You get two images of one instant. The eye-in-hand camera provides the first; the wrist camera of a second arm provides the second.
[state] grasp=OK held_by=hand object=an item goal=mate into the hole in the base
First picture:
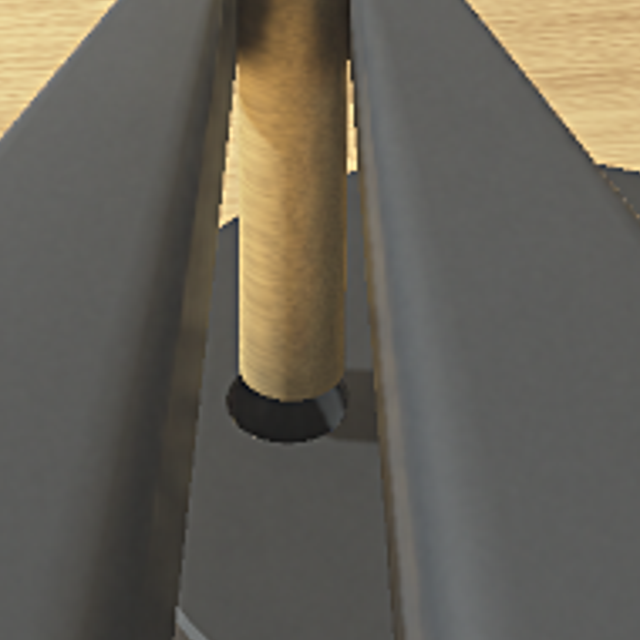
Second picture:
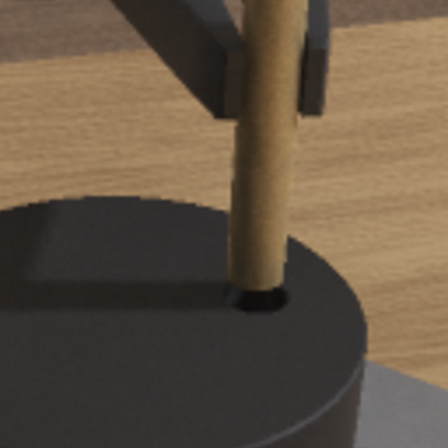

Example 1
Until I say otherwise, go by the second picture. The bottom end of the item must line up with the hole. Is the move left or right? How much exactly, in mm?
right, 0.5 mm
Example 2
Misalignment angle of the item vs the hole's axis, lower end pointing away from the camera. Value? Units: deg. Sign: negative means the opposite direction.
0.0
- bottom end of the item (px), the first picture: [292, 364]
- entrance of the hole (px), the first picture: [288, 399]
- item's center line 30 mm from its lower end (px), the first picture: [292, 110]
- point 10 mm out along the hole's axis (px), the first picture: [288, 318]
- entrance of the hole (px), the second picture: [255, 296]
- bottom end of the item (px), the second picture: [254, 275]
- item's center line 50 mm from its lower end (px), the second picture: [272, 39]
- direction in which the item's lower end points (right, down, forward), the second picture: [0.03, 0.84, 0.54]
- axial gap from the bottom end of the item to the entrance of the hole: 4.6 mm
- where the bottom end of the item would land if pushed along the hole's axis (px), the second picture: [252, 295]
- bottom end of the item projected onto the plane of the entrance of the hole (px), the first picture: [292, 401]
